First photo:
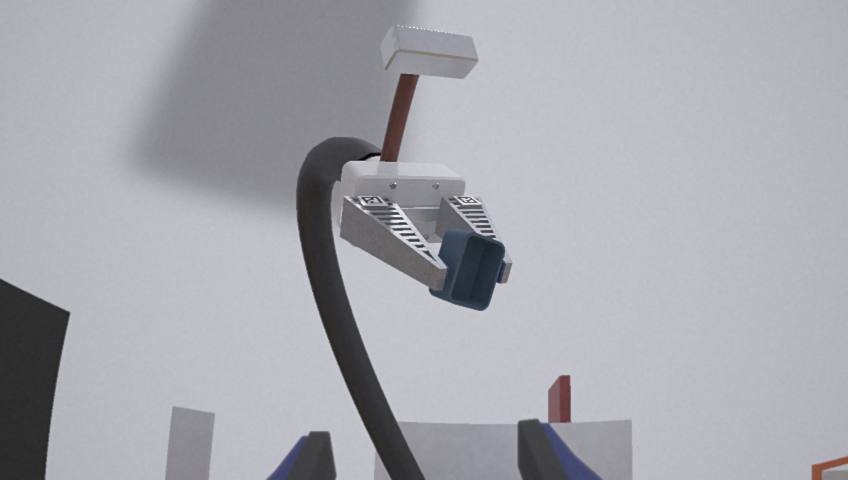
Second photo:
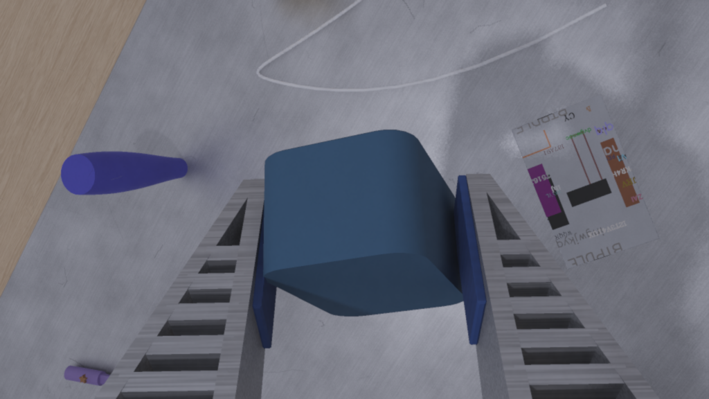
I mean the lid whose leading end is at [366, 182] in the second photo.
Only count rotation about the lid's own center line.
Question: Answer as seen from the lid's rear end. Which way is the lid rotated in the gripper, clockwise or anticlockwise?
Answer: anticlockwise
